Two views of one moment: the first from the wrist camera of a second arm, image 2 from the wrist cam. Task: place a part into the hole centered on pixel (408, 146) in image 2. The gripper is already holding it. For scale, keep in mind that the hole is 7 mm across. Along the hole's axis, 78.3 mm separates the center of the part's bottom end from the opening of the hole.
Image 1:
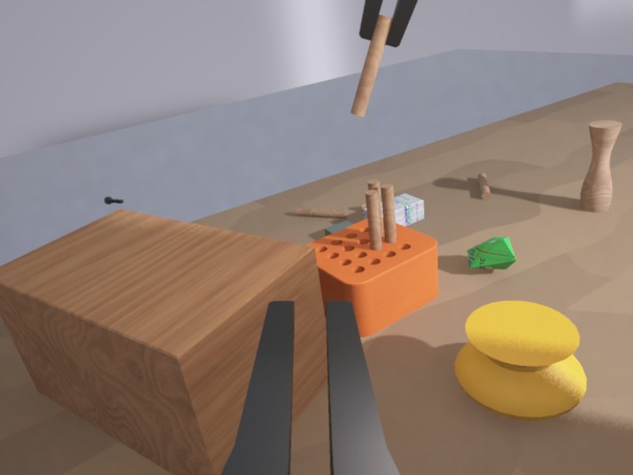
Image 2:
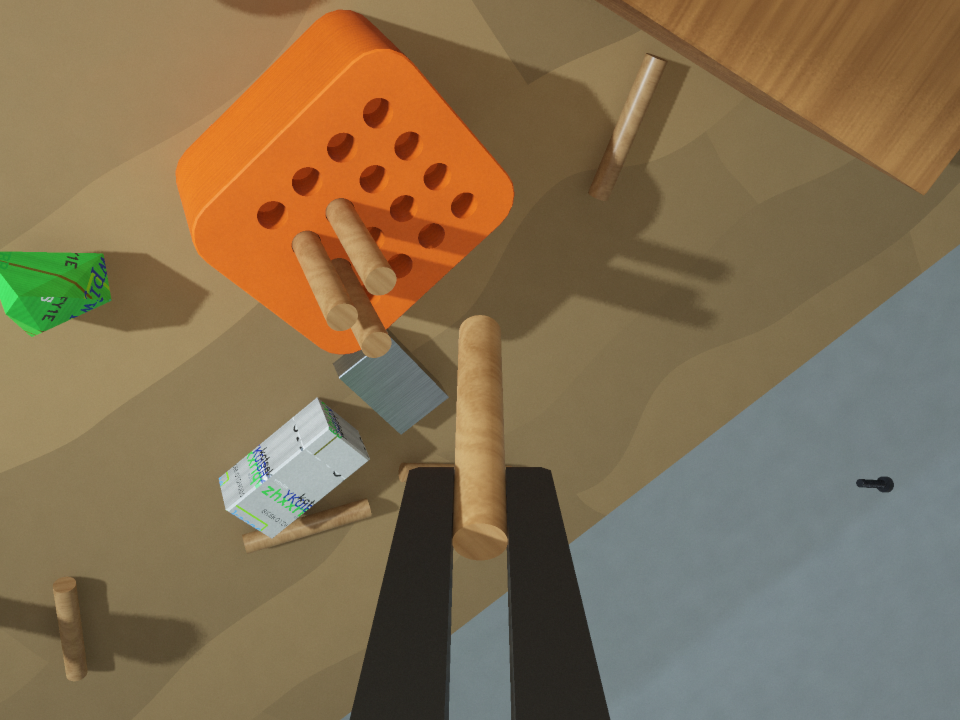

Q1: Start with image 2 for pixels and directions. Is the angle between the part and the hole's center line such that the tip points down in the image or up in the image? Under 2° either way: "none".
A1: none

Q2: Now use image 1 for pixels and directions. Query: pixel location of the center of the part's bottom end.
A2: [357, 114]

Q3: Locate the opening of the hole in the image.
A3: [345, 262]

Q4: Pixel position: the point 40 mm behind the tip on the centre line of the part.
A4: [383, 22]

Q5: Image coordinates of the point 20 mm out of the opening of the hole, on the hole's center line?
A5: [341, 228]

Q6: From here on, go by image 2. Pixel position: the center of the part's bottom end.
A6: [480, 332]

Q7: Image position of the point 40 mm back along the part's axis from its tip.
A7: [480, 526]

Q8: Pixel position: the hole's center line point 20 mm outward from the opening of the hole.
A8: [438, 181]

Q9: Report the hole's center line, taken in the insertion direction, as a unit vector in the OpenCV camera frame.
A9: [-0.37, -0.55, 0.75]

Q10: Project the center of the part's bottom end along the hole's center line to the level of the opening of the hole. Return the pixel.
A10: [350, 146]

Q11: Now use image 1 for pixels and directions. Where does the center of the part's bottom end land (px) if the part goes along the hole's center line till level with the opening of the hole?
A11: [370, 261]
